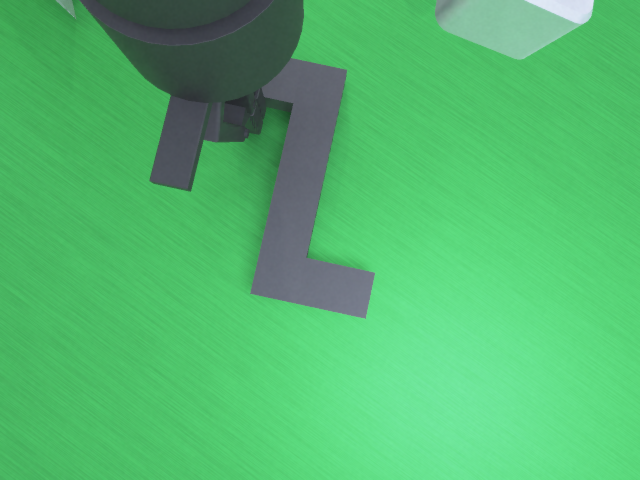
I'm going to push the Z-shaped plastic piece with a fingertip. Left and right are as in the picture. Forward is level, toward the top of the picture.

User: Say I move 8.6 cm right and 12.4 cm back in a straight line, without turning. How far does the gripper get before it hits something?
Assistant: About 2.2 cm
